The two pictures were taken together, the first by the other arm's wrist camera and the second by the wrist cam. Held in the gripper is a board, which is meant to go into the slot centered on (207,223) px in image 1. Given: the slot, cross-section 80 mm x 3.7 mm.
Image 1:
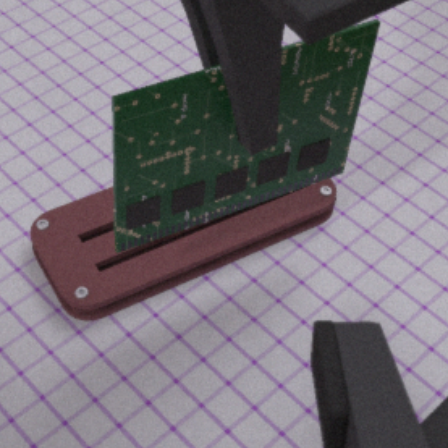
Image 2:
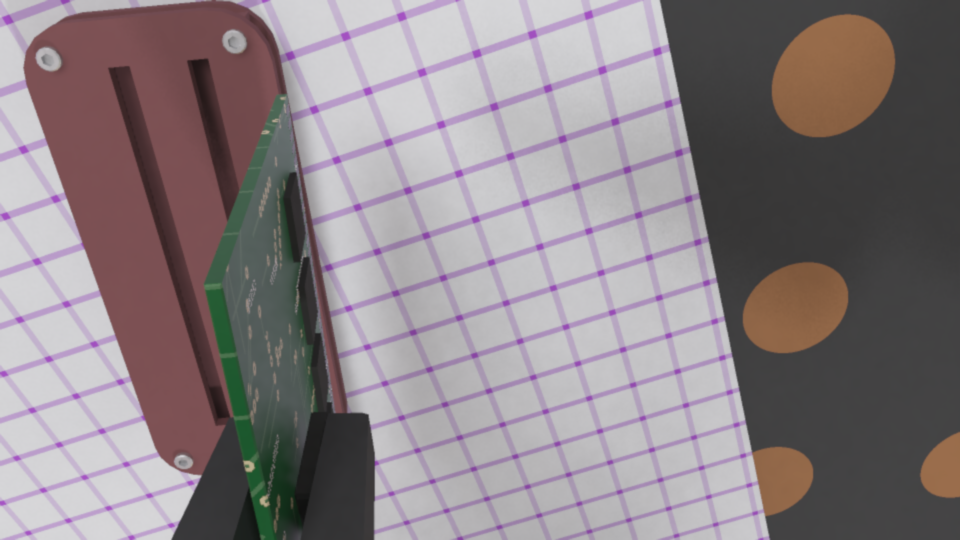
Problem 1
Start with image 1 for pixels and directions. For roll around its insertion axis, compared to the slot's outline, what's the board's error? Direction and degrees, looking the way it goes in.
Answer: Clockwise 2°
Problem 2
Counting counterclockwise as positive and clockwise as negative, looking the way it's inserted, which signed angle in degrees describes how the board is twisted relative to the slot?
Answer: -2°
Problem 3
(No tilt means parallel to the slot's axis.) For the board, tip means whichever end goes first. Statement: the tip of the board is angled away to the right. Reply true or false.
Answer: false
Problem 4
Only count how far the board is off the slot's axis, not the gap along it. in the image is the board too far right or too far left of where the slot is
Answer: too far right
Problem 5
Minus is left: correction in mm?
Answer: -8.2 mm
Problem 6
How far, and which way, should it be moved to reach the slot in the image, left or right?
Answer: 8.2 mm left
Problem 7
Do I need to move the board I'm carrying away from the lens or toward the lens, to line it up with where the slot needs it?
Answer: I need to move it away from the lens.
